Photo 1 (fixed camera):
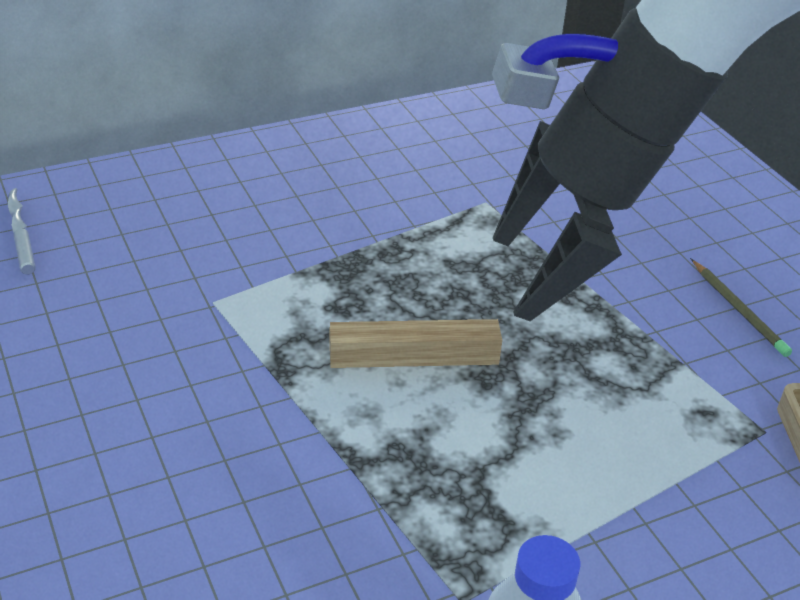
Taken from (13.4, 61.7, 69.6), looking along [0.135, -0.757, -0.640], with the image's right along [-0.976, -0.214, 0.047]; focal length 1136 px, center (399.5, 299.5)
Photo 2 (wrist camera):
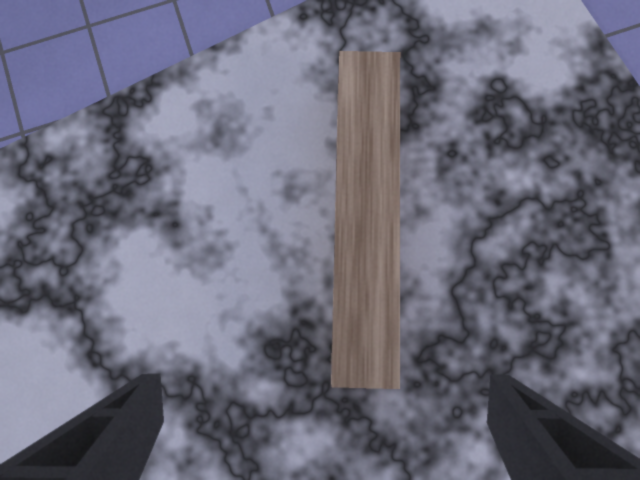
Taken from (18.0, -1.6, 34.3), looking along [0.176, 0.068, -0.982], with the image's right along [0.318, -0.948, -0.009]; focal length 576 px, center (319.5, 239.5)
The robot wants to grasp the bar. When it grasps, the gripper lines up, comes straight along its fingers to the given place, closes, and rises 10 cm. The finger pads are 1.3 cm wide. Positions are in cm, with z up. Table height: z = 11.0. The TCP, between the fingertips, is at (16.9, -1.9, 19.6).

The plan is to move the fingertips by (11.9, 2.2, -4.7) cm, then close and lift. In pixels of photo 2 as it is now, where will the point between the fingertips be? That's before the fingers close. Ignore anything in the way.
(371, 49)

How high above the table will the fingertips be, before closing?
3.9 cm

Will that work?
No

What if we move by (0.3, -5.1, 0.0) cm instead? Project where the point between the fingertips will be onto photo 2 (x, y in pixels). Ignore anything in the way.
(528, 455)

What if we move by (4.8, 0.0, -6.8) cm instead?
(365, 258)

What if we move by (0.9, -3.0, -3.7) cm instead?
(425, 392)

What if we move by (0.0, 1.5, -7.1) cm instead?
(287, 369)

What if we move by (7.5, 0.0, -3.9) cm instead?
(395, 170)

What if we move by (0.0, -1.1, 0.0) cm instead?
(366, 412)
